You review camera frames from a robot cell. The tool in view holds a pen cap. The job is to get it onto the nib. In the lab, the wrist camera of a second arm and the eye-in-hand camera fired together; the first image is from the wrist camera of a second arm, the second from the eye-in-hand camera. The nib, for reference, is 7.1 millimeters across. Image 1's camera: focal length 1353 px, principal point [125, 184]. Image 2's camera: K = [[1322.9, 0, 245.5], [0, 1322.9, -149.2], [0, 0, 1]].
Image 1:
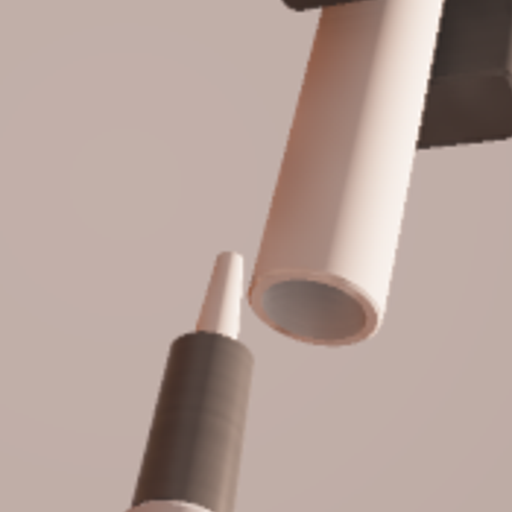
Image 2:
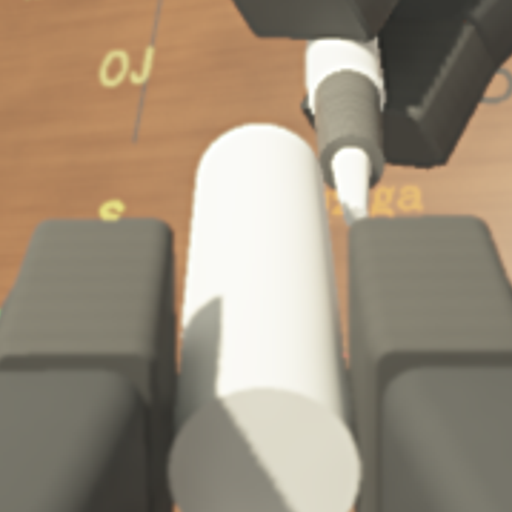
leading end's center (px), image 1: [313, 310]
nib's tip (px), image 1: [230, 260]
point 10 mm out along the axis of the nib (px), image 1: [247, 167]
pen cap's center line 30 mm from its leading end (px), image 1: [372, 47]
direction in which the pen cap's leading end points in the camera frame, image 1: [-0.27, 0.77, -0.58]
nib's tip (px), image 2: [355, 217]
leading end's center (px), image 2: [260, 183]
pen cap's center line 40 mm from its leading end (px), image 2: [263, 472]
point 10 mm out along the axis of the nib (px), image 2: [360, 282]
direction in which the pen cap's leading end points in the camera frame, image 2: [0.01, -0.17, 0.98]
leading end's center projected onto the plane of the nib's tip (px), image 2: [260, 179]
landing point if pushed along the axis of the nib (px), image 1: [312, 317]
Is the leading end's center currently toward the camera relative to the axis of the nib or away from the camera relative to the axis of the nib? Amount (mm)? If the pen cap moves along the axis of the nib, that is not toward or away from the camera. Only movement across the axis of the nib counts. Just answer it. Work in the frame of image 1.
away, 5.7 mm
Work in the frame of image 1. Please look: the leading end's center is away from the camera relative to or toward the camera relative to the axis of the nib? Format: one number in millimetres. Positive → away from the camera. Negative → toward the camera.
5.7
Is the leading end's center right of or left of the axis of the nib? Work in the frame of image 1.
right
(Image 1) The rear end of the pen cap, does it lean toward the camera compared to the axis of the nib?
yes
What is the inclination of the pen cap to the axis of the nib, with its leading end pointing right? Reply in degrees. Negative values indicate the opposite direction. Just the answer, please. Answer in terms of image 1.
-4
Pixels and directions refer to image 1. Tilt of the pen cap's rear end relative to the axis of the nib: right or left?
right
